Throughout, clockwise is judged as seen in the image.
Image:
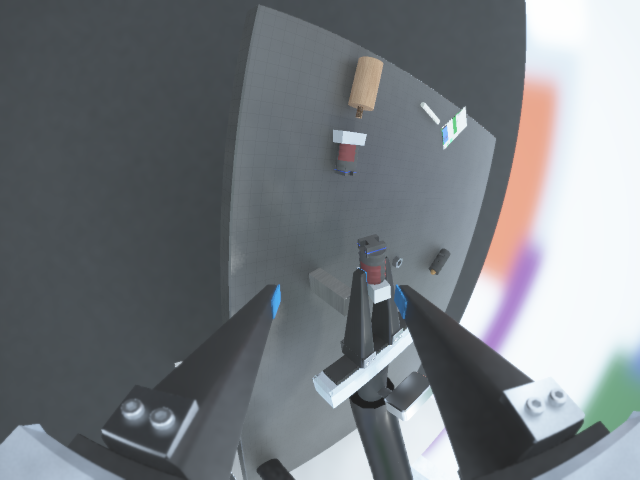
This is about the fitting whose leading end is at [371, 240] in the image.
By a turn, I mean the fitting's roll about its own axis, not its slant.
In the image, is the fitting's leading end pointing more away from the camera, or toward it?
Toward
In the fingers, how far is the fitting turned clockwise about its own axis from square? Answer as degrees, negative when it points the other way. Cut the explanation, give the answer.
20
